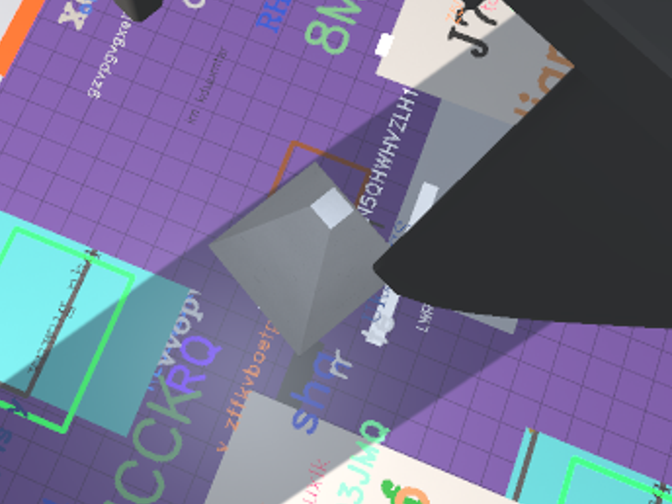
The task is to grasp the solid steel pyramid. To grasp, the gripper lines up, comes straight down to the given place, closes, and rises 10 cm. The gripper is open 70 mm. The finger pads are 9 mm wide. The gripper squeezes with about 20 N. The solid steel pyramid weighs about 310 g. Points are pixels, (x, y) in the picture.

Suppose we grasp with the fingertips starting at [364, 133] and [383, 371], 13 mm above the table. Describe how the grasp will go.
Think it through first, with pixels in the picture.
Way in: clear.
The fingers overlap it by 21 mm from their tips.
They meet a corner or a slope.
That's too steep for friction to hold.
Answer: It slips out as the fingers close.
